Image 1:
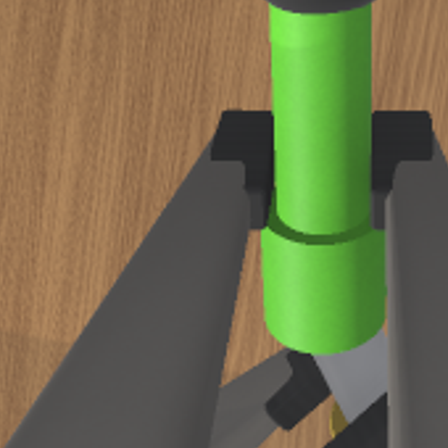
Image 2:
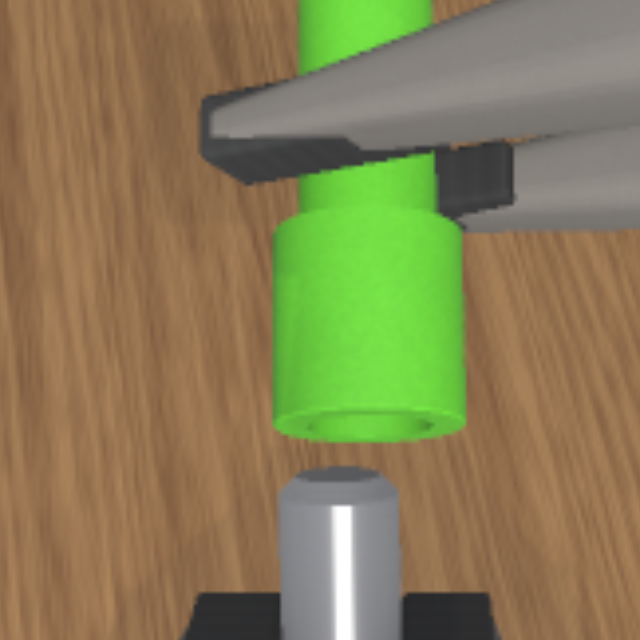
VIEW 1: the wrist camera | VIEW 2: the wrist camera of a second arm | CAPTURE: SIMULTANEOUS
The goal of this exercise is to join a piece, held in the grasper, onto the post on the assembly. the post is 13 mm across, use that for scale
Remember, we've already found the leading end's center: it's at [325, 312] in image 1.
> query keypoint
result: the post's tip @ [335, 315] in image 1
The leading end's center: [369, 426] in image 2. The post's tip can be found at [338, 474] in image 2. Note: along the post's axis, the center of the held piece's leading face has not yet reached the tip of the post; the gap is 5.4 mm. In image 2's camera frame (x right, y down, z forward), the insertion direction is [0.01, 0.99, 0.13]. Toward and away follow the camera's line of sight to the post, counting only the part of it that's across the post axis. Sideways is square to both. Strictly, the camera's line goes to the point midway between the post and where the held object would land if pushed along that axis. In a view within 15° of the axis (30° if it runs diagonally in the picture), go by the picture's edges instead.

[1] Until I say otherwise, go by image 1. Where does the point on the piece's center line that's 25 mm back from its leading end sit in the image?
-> [323, 185]
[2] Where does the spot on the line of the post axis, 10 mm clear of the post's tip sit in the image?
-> [316, 276]
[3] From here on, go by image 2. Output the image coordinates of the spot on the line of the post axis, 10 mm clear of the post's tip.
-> [336, 382]
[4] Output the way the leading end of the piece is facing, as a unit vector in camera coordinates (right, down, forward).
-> [0.02, 0.98, -0.22]
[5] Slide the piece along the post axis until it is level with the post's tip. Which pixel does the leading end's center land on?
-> [370, 476]
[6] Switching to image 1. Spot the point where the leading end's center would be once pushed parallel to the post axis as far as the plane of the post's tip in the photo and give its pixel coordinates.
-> [336, 332]
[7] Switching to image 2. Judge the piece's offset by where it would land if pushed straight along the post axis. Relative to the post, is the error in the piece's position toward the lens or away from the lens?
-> Toward the lens
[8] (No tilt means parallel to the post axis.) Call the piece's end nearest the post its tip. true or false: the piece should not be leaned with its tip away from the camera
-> false
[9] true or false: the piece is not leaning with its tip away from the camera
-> true
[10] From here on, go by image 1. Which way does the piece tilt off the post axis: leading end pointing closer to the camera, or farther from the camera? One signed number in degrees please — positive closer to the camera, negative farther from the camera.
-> 1
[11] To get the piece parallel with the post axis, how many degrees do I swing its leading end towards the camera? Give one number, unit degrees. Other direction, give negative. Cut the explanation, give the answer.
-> -1
